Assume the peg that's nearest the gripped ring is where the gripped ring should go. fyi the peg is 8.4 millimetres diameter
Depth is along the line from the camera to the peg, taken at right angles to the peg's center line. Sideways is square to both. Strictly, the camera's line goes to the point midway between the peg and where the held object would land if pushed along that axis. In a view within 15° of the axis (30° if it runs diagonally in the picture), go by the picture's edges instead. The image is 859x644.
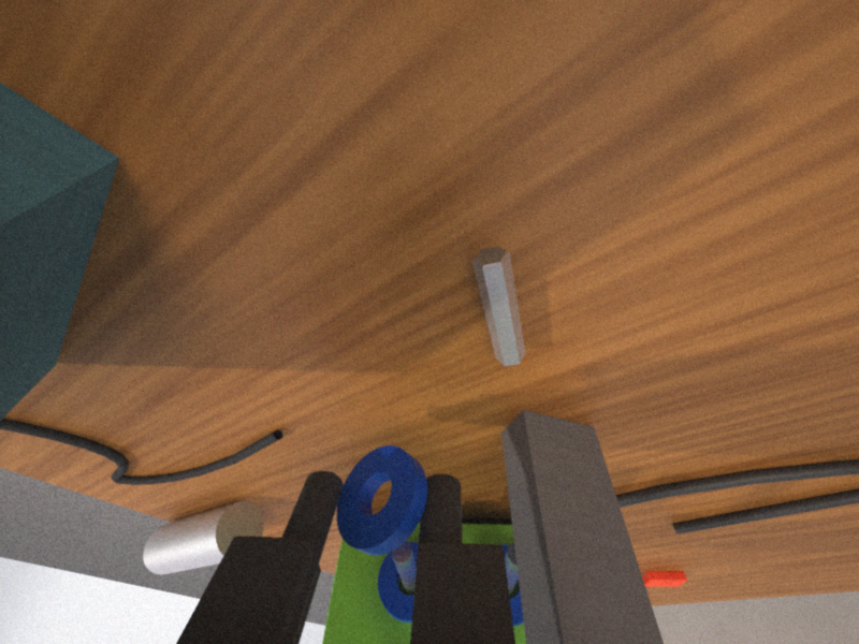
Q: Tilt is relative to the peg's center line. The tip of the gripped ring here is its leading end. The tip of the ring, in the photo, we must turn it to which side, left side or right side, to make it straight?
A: left
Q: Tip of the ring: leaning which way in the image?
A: Right
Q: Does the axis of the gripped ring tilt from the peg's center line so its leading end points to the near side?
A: yes
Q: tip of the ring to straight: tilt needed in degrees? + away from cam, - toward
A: +13°
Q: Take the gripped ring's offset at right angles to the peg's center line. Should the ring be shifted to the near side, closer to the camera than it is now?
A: Yes
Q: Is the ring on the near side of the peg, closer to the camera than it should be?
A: No
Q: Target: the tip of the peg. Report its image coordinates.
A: (401,550)
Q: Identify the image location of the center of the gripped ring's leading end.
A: (387,500)
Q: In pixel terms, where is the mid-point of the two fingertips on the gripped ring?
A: (383,480)
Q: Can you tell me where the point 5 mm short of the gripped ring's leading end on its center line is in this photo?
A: (378,495)
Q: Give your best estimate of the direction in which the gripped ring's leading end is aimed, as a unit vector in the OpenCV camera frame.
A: [0.54, 0.62, 0.57]
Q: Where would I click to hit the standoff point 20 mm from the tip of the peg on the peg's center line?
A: (396,534)
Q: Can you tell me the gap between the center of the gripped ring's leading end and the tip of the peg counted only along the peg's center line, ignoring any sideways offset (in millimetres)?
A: 42.5 mm
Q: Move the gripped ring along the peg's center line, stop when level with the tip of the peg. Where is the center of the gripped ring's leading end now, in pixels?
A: (399,540)
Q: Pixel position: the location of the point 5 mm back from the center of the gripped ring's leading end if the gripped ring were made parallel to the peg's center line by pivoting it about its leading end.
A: (385,494)
